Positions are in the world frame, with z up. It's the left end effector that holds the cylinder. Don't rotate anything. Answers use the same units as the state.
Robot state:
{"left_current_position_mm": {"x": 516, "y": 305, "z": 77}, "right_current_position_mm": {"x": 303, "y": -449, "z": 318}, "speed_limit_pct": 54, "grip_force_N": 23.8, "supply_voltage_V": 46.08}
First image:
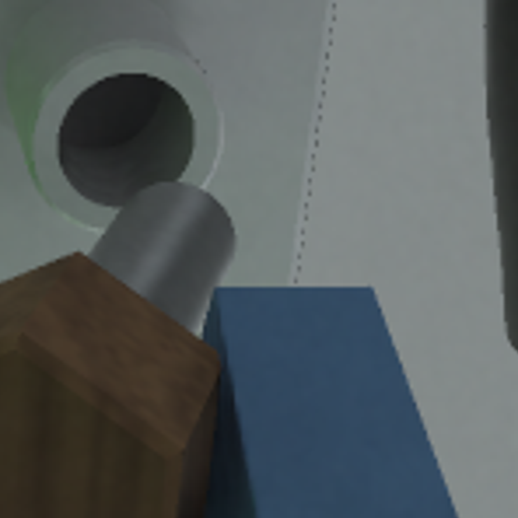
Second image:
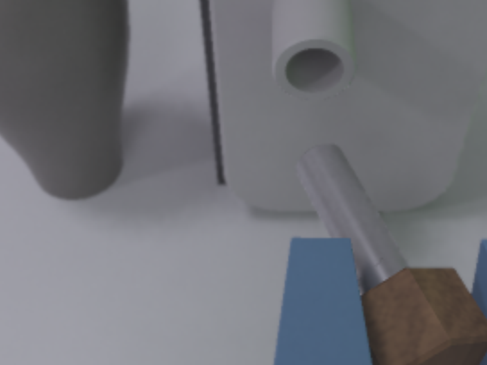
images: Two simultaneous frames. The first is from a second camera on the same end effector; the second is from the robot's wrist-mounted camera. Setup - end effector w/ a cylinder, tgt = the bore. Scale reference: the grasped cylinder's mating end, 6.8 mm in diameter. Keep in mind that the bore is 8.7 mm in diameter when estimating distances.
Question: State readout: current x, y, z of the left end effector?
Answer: {"x": 516, "y": 305, "z": 77}
